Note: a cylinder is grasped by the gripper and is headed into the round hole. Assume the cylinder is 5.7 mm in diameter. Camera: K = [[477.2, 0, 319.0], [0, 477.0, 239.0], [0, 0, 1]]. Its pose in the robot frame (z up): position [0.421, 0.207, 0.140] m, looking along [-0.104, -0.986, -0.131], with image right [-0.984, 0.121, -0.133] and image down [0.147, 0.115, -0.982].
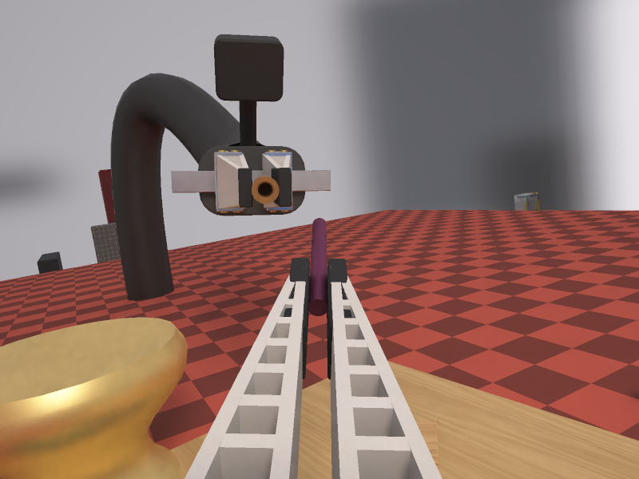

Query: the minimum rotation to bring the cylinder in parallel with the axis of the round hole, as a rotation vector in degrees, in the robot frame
[14, 0, 9]
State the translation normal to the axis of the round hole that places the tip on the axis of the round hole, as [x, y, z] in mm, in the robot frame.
[19.7, 0.5, 16.7]
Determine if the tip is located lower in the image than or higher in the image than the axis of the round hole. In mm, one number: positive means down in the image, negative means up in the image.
14.0
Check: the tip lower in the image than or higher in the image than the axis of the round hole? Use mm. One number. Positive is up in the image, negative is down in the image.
-14.0
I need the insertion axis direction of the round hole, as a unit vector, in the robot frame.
[0.00, -1.00, 0.03]
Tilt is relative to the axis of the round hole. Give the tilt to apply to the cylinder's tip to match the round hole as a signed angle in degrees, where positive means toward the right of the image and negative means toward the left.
-7°
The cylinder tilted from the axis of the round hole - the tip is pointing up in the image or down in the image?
Up
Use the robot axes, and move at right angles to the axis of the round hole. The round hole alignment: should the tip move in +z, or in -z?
+z
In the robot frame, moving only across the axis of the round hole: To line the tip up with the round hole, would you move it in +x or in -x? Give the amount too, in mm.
+x, 19.7 mm
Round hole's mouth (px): (265, 190)
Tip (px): (319, 224)
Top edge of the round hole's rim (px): (265, 182)
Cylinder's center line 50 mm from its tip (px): (318, 283)
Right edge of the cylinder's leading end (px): (326, 224)
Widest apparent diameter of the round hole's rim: 15 px
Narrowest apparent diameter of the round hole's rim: 15 px
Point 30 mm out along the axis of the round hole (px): (266, 193)
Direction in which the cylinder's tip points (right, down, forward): [0.01, -0.40, 0.92]
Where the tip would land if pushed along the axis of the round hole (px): (319, 224)
